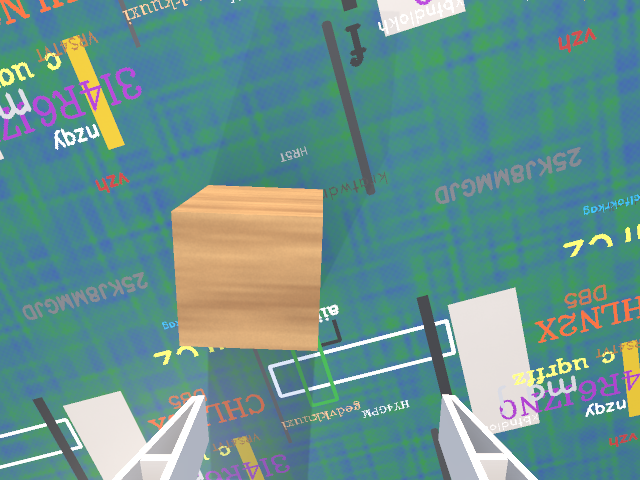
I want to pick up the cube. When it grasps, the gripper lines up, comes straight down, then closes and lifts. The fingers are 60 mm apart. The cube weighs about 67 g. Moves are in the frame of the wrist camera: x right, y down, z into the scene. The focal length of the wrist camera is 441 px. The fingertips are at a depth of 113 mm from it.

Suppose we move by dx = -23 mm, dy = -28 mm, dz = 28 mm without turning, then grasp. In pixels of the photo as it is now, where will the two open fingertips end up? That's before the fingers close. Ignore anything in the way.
[157, 297] and [344, 296]

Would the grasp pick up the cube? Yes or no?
No
